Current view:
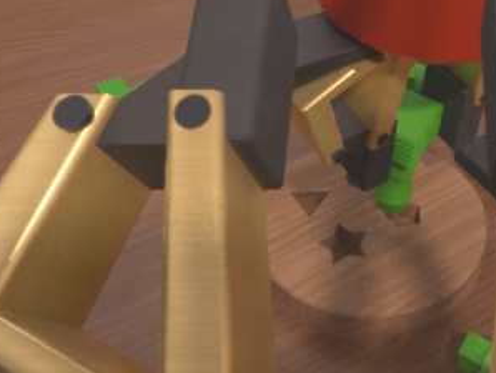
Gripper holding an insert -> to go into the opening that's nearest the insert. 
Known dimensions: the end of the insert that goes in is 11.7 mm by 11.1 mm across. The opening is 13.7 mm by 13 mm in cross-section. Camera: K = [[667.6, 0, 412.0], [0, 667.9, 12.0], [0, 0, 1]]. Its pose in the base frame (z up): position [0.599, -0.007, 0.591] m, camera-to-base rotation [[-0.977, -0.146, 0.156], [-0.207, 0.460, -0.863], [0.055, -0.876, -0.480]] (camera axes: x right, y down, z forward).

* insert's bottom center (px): [391, 203]
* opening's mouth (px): [403, 213]
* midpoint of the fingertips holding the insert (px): [404, 145]
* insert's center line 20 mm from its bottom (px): [397, 167]
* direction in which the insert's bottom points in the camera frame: [-0.13, 0.83, 0.55]
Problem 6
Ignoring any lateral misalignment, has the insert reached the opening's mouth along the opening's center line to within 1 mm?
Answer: yes
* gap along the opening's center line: 1.0 mm
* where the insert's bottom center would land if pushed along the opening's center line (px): [391, 205]
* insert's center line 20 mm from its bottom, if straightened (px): [393, 163]
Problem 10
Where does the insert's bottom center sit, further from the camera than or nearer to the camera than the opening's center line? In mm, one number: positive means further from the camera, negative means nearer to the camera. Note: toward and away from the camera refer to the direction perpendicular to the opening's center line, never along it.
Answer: 3.5
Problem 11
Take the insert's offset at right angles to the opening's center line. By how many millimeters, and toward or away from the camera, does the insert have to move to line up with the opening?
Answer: 3.5 mm toward the camera.
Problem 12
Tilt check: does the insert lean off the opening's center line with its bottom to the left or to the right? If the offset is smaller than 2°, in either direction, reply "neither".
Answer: left
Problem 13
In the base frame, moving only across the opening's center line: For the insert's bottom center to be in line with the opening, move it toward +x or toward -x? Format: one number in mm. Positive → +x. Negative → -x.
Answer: -5.5
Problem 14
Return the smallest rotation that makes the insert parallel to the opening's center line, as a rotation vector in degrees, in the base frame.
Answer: [4, 5, 0]
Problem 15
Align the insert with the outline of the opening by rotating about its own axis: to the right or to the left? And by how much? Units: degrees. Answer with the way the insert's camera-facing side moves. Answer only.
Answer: 26.5° left
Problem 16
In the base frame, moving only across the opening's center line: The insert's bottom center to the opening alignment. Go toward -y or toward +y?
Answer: +y
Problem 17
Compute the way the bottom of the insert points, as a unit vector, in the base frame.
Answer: [0.09, -0.07, -0.99]
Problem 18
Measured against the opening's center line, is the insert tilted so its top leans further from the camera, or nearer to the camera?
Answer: nearer
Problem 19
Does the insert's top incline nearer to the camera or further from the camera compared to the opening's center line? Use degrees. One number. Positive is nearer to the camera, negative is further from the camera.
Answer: 4.6
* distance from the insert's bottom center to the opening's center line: 6.1 mm
